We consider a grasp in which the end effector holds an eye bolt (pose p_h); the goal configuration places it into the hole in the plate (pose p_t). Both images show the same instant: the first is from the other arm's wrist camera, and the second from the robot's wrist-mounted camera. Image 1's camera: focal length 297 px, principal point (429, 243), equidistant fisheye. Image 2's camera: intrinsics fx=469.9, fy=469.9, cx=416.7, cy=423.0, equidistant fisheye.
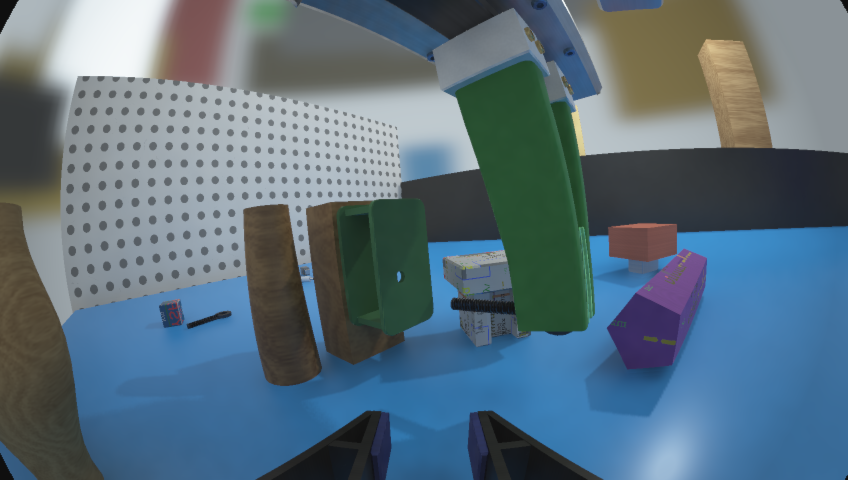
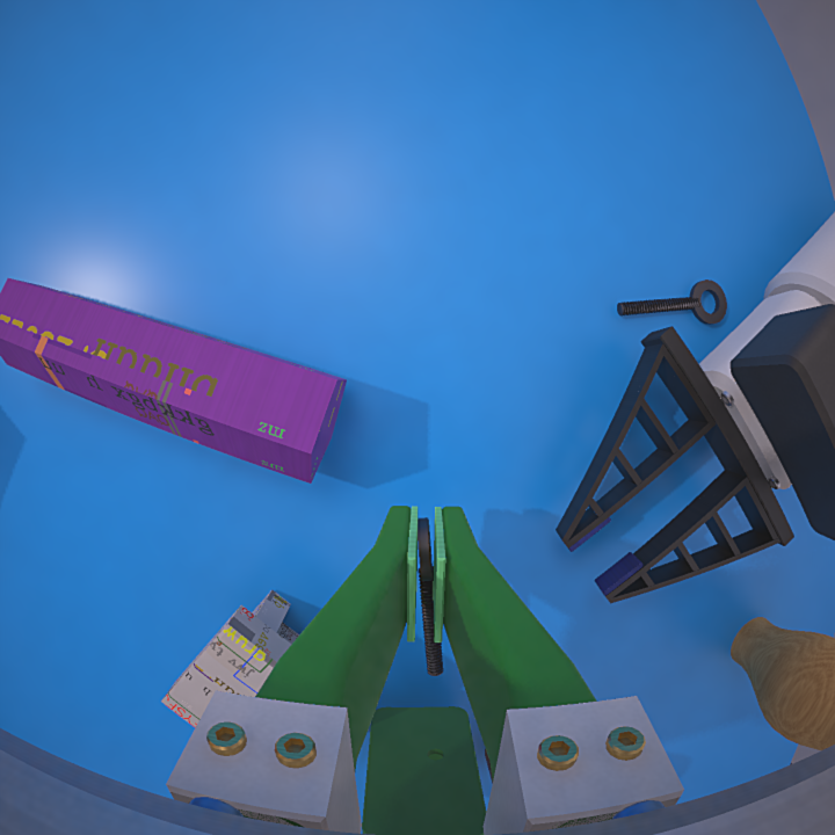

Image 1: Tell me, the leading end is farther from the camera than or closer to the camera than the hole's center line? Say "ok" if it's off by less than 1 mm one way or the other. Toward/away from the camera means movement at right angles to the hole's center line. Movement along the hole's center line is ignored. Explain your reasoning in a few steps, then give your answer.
Image 1: leading end at (453, 303), hole at (400, 276)
Image 2: leading end at (435, 671), hole at (435, 754)
Let g be the gap along the axis, d the offset away from image 1's camera, and s the offset downward in image 1
s ≈ 8.6 mm
In image 1 it looks 21.0 mm out along the axis: 0.7 g + 0.71 d - 0.03 s = 21.0
In image 2 it looks -1.1 mm across the axis (right is positive): -0.98 d + 0.22 s = -1.1
Solving: g = 27.3 mm, d = 3.1 mm
Answer: farther
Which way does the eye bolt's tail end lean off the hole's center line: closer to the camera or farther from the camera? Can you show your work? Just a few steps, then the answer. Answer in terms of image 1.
If it were straight, the eye bolt would be seen about 55° from end-on
It's seen about 60° from end-on
Its tail end leans 60 - 55 = 5° farther from the camera, so its leading end points closer to the camera
Answer: farther
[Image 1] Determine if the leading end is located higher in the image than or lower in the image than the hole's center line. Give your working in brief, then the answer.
Leading end at (453, 303), hole at (400, 276)
Gap along the axis ≈ 27.2 mm
Pushed straight in, it lands at (403, 296)
Its miss has a component of 19.4 px down in the image
Scale that way ≈ 2.25 px/mm
Offset = 19.4 / 2.25 = 8.6 mm
Answer: lower
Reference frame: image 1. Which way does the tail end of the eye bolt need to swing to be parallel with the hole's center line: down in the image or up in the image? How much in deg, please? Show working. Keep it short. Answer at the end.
Leading end at (453, 303)
20 mm back along its center line: (501, 307)
If it were straight, that would be at (499, 308)
The difference has a component of 1.6 px up in the image
At about 2.82 px/mm, that's 1.6 / 2.82 = 0.6 mm
Its tail end leans asin(0.6 / 20) = 2° that way, so its leading end points down in the image
Answer: down, 2°
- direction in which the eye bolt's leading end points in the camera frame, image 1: [-0.82, 0.03, 0.57]
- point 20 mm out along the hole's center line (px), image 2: (437, 708)
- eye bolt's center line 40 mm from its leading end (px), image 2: (425, 551)
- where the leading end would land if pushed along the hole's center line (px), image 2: (433, 735)
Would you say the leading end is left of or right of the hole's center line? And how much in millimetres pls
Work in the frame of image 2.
left, 1.1 mm
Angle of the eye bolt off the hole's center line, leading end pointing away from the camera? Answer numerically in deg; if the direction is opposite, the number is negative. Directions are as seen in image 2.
0
